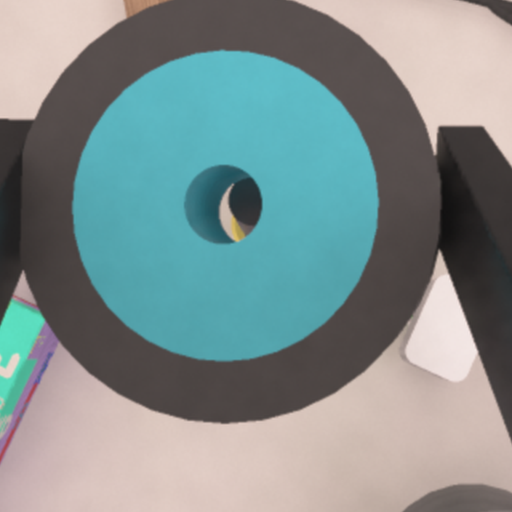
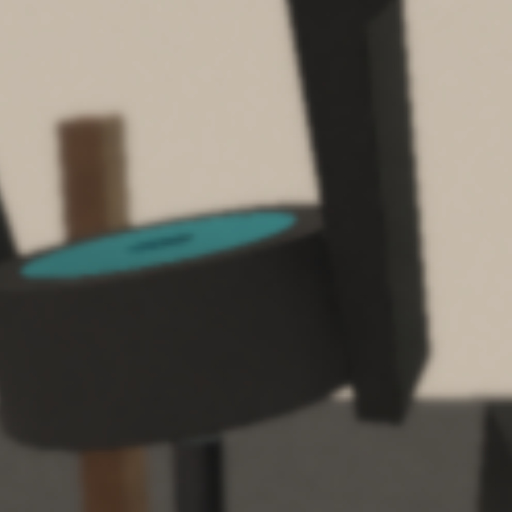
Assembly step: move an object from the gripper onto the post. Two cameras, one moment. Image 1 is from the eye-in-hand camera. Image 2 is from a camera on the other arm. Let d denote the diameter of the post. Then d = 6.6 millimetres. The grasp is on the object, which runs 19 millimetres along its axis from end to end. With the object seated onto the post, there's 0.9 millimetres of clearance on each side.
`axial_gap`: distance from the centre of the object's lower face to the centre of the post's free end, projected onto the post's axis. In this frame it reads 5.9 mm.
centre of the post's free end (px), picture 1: (254, 200)
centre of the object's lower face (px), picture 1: (253, 211)
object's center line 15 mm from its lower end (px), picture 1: (229, 205)
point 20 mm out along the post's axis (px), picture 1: (245, 177)
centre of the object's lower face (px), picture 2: (189, 394)
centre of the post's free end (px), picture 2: (196, 437)
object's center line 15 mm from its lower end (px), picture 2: (164, 273)
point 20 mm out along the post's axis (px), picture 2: (188, 276)
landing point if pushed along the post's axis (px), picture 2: (191, 441)
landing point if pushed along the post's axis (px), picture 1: (256, 216)
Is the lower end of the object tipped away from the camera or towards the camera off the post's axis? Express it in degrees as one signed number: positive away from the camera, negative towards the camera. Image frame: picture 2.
1
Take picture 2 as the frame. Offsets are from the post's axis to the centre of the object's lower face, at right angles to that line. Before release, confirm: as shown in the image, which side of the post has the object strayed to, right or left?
Left
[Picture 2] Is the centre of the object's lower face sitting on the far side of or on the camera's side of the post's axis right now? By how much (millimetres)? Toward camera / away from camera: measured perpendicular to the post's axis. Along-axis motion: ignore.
camera's side, 2.1 mm
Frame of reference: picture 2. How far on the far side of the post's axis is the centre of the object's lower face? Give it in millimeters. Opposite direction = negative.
-2.1
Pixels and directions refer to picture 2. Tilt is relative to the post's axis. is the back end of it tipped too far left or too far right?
left
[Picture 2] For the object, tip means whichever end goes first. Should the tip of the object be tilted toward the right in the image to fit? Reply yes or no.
no
